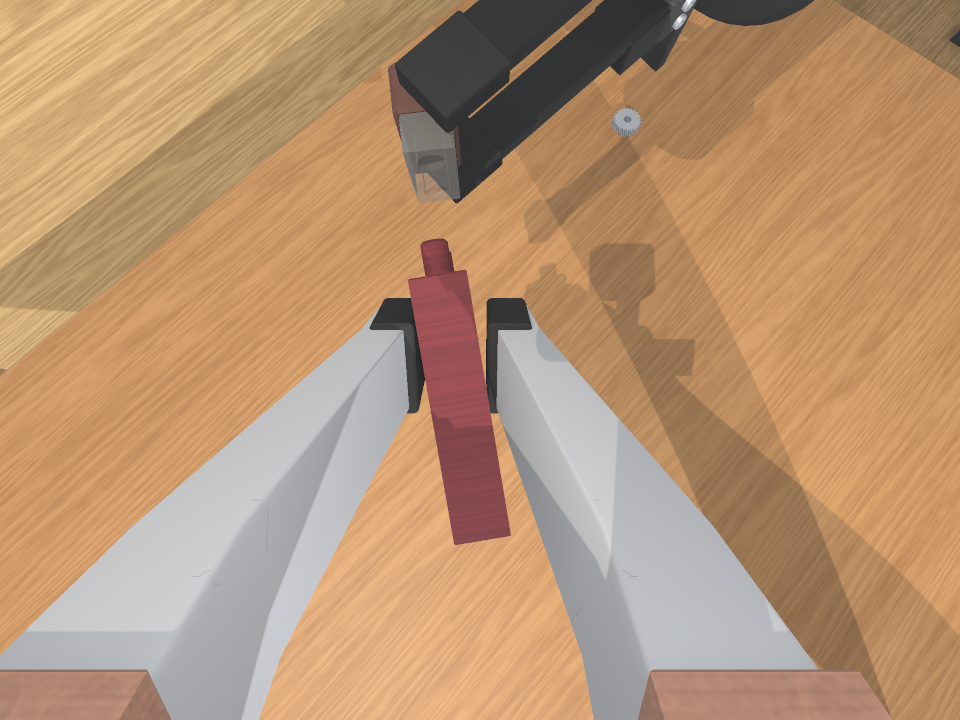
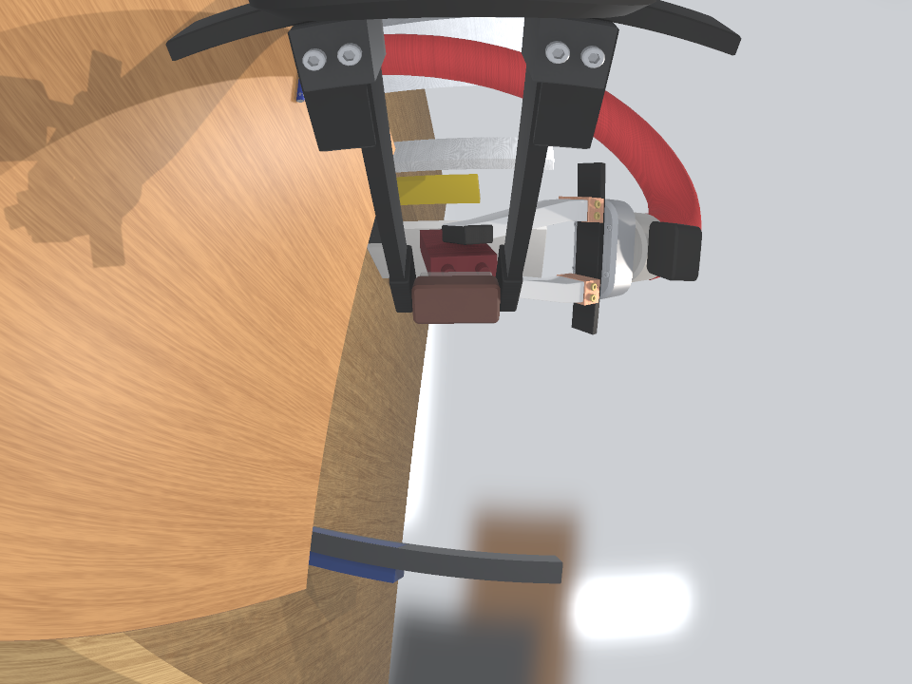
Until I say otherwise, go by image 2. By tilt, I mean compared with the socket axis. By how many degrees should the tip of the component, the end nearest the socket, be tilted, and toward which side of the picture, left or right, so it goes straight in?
9.4° to the left

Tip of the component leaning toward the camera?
No

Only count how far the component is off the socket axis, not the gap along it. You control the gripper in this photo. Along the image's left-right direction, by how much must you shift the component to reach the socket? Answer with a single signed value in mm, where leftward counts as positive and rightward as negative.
+5.9 mm

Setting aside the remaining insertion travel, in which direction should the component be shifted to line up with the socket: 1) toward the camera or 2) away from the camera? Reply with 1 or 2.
1

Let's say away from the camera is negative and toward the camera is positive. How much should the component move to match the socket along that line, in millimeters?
+1.7 mm

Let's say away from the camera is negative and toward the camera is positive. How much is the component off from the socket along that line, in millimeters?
-1.7 mm
